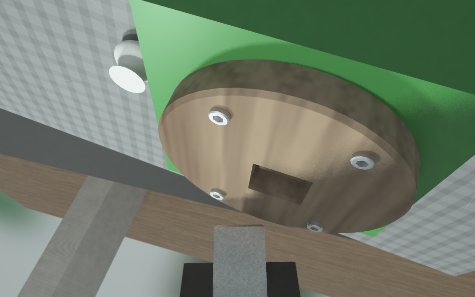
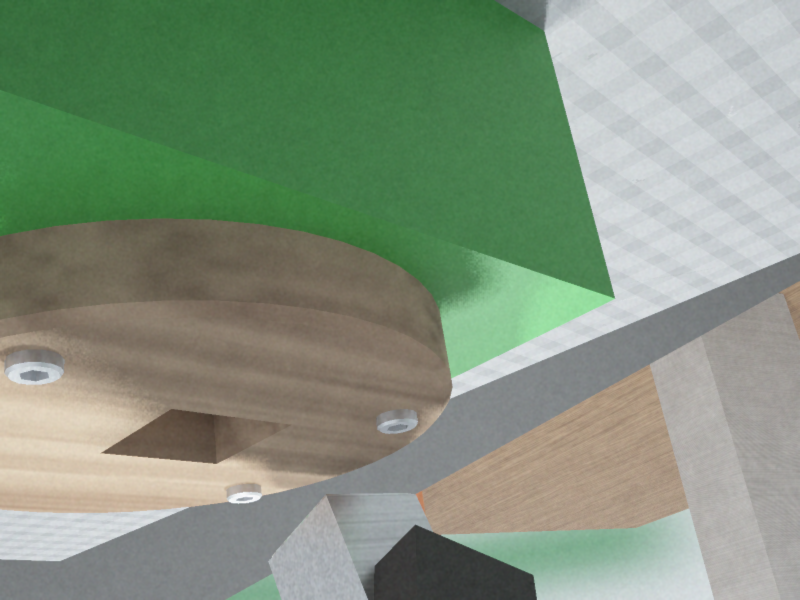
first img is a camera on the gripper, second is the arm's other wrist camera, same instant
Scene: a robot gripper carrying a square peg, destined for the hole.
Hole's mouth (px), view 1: (278, 185)
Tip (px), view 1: (239, 230)
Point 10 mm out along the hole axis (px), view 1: (269, 214)
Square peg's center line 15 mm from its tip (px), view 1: (239, 271)
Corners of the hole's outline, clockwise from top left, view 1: (253, 163), (312, 182), (300, 205), (248, 188)
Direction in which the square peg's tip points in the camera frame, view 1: [-0.01, -0.89, 0.45]
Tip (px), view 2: (340, 522)
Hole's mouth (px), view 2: (196, 439)
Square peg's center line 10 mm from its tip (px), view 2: (363, 578)
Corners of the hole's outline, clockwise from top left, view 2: (99, 453), (171, 408), (291, 424), (216, 464)
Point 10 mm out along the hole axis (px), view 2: (200, 512)
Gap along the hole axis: 8.0 mm
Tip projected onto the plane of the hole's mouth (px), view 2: (334, 473)
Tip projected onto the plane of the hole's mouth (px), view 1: (245, 211)

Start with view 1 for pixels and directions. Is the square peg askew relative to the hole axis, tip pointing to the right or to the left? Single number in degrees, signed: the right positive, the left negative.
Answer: -19

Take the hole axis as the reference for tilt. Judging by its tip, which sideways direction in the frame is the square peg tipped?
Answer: Left

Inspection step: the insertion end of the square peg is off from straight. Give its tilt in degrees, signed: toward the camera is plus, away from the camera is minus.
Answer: 2°

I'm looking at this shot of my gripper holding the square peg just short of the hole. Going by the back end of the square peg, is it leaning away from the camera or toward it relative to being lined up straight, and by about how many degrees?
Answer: Away from the camera, 2°

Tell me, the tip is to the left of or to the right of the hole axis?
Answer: Left

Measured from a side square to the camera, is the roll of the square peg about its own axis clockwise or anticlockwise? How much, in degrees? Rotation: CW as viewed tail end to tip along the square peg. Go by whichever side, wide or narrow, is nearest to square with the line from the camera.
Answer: 0 degrees

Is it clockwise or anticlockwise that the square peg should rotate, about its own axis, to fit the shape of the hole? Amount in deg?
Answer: 3 degrees clockwise

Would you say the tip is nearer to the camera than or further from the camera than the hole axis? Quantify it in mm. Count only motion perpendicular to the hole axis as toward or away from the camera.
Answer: 31.3 mm further

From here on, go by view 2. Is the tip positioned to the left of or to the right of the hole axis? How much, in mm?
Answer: 19.7 mm right
